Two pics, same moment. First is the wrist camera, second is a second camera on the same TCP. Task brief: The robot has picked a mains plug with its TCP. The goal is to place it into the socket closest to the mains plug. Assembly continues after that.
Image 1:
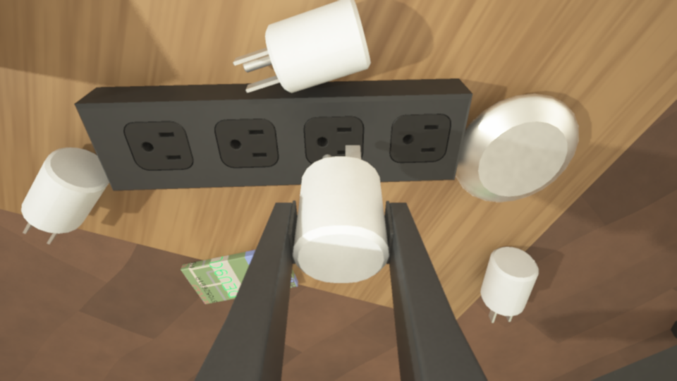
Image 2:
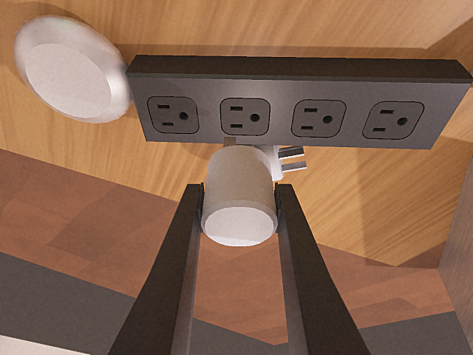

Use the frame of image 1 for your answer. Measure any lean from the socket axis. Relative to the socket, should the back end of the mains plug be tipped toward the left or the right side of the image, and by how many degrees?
Toward the right side, 3 degrees
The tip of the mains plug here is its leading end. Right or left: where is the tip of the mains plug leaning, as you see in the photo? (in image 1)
right
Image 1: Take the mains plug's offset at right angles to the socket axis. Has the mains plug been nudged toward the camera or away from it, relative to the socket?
Toward it
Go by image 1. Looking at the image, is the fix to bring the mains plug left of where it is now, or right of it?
The fix is to bring it left.
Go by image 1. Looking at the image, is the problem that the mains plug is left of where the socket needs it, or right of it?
It's right of it.
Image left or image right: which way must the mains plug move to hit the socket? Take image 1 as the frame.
Image left
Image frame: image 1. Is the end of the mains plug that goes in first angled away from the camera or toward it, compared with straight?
toward
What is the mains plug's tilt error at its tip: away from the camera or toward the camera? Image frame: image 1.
The tip is off by 5° toward the camera.
